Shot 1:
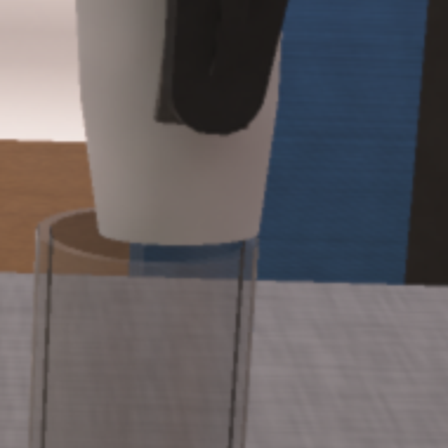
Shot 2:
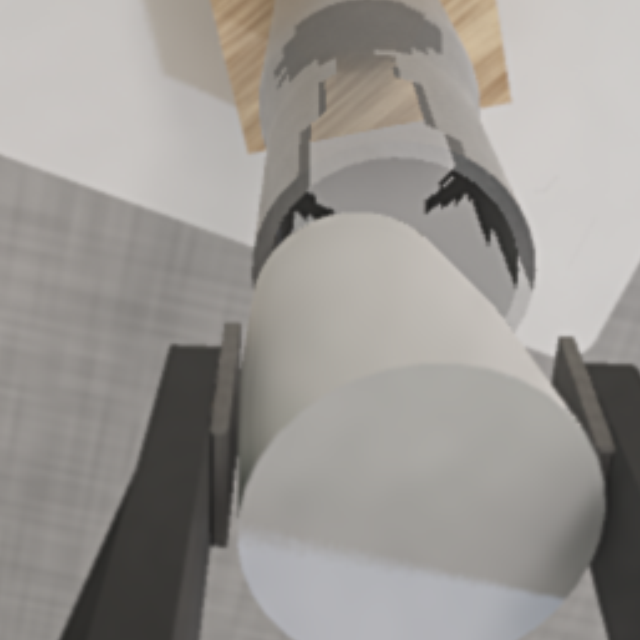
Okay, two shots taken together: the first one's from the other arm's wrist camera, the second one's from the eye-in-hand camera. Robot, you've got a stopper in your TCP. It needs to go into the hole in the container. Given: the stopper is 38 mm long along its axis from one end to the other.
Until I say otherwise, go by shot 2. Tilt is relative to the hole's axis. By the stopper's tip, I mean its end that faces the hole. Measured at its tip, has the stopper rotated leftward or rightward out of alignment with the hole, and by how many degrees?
Leftward, 7°
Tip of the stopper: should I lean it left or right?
Right.
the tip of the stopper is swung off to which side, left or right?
left
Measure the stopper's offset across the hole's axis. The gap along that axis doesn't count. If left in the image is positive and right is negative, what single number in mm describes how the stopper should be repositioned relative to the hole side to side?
-5.0 mm
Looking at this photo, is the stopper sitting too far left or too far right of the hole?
It's sitting too far left.
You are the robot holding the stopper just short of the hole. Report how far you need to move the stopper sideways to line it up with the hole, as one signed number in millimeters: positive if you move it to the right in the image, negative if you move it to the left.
+5.0 mm
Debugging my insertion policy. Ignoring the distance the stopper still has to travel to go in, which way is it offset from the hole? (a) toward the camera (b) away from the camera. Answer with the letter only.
b
